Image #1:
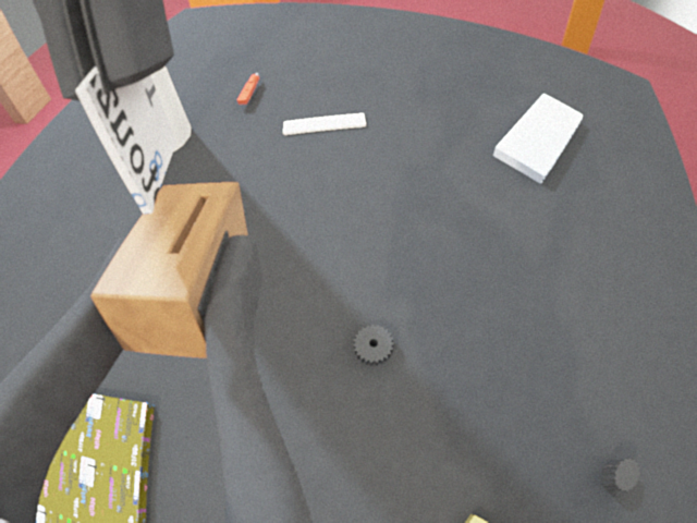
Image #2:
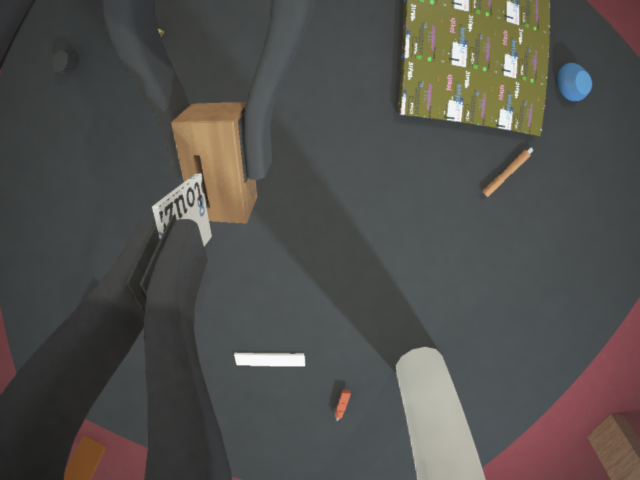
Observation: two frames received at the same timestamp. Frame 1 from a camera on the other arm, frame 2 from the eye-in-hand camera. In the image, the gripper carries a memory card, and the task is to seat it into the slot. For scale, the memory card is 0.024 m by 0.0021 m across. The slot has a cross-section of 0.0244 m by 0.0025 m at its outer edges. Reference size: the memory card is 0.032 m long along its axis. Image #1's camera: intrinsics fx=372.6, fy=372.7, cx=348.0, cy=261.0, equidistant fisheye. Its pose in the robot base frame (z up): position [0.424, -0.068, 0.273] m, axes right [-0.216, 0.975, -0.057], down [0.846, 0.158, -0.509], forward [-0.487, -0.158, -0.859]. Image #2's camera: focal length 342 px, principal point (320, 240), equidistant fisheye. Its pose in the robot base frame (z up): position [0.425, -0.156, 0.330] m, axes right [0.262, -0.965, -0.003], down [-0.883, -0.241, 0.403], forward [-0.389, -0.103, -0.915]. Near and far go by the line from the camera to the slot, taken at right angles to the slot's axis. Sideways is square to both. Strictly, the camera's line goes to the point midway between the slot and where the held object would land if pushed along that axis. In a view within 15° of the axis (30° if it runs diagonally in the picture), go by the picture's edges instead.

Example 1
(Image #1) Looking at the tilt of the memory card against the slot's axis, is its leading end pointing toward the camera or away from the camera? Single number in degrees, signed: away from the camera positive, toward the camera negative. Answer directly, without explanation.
13
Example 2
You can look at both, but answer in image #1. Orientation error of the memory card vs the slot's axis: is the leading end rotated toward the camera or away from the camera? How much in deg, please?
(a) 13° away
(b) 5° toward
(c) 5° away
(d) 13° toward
a
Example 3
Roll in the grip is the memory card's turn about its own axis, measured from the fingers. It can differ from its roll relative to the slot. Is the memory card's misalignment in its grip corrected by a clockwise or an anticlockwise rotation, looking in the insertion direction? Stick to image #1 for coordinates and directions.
Clockwise
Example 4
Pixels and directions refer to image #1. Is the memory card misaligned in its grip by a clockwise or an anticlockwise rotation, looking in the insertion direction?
Anticlockwise
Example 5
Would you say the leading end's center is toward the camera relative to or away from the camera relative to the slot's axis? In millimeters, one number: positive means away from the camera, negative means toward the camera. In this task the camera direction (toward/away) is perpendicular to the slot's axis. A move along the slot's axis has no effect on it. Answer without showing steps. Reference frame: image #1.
3.7
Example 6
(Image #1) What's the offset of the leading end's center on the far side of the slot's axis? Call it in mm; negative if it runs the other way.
3.7
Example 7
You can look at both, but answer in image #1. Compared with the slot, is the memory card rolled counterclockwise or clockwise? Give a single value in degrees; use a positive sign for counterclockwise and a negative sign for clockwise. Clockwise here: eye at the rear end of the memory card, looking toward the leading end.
4
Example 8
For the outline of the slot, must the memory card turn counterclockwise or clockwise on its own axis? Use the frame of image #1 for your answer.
clockwise
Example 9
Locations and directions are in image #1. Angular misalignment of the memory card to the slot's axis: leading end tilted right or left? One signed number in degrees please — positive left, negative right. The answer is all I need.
-9
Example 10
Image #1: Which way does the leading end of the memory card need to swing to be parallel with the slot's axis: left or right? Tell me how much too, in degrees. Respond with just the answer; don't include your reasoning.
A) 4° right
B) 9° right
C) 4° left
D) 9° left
D
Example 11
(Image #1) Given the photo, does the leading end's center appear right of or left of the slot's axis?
left
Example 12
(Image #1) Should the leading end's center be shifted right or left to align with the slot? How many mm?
right, 4.0 mm
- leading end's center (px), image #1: (161, 175)
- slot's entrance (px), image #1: (190, 220)
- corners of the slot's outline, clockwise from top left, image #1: (200, 194), (209, 194), (178, 252), (168, 252)
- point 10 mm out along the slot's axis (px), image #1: (181, 185)
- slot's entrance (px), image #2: (201, 183)
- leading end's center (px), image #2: (203, 205)
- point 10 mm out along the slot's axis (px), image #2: (192, 198)
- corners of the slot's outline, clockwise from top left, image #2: (193, 156), (199, 156), (209, 209), (204, 209)
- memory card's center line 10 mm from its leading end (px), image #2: (193, 216)
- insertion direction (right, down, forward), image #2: [0.09, -0.66, 0.74]
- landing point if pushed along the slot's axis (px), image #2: (214, 187)
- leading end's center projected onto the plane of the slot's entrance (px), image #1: (173, 218)
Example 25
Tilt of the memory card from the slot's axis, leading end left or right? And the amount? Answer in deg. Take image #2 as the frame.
right, 8°
